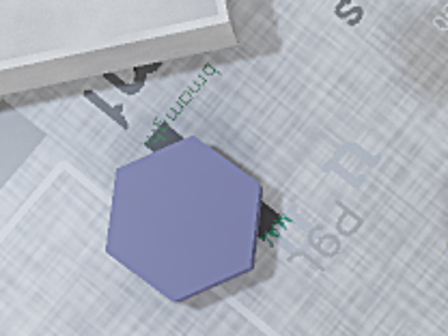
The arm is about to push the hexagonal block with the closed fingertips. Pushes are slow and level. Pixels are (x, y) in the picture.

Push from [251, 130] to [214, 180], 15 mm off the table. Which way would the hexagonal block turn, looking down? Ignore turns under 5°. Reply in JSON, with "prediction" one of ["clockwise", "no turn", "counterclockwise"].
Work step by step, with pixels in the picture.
In the picture, it goes mostly down.
The center of mass is at [185, 219].
The push's line passes through the center of mass.
Pushing down, through the center of mass, slides it with almost no turn.
Answer: {"prediction": "no turn"}
